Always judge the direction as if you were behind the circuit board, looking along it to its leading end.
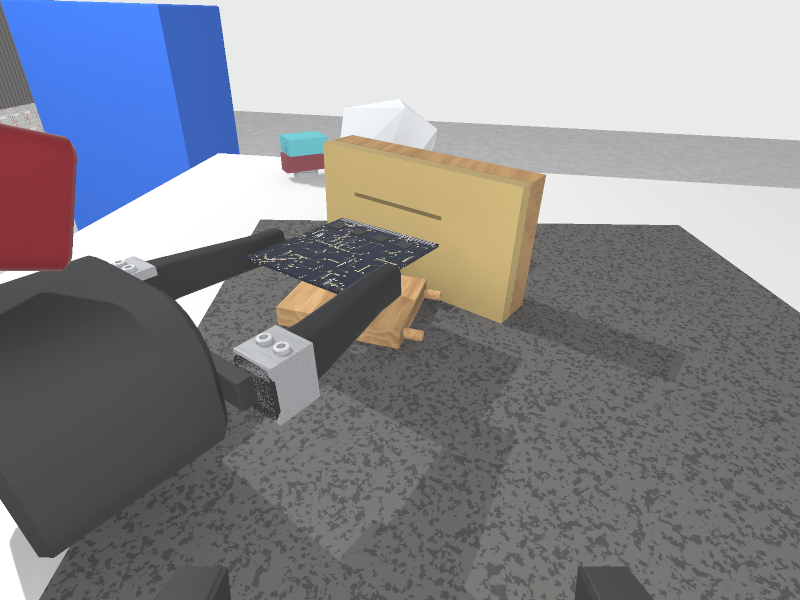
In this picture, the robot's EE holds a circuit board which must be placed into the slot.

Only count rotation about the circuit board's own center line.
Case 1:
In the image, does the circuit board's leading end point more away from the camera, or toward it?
away
